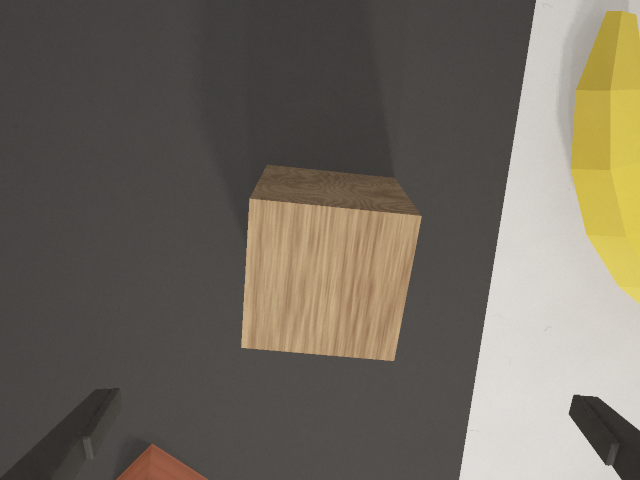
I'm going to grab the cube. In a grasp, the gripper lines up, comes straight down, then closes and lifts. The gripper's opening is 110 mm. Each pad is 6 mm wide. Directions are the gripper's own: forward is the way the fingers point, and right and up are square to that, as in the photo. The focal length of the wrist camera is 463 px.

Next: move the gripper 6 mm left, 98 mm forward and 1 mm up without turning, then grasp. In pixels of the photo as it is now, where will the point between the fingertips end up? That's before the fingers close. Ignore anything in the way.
(319, 250)

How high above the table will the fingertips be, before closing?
7 mm

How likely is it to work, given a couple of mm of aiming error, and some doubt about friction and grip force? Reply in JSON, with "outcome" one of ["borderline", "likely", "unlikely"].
{"outcome": "likely"}

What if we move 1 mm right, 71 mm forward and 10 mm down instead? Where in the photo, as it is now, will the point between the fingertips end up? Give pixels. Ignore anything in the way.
(338, 300)

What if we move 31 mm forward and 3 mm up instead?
(341, 323)

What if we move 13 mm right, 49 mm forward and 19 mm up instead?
(381, 253)

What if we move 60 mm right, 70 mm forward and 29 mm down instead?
(480, 345)

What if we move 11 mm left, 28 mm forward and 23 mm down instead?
(305, 399)

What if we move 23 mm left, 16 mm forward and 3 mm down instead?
(259, 370)
